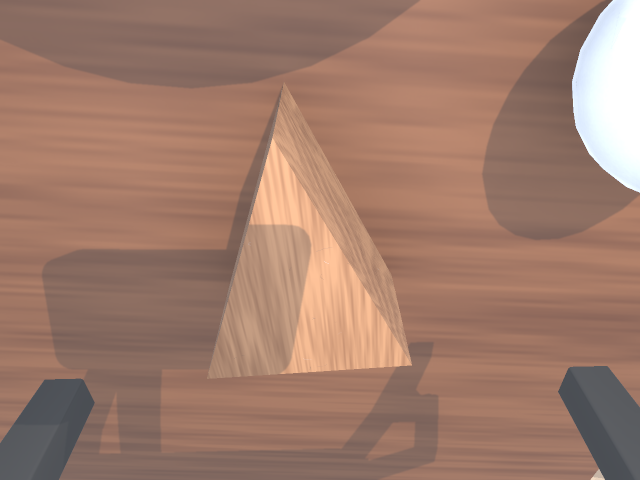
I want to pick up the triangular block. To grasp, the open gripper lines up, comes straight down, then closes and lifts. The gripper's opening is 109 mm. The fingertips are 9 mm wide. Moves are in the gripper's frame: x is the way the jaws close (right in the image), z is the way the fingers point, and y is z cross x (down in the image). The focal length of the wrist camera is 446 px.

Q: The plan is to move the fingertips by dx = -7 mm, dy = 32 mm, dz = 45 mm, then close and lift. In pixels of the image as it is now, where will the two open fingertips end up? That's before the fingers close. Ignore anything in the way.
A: (149, 341) and (458, 334)

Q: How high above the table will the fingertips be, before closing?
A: 19 mm

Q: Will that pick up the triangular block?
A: No.
